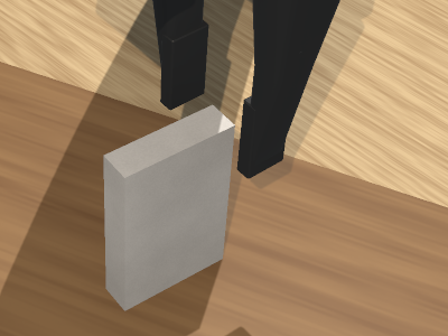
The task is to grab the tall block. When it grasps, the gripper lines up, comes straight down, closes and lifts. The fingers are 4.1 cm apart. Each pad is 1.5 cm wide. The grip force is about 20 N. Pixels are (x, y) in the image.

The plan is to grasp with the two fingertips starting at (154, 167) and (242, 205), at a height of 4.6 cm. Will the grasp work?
Yes
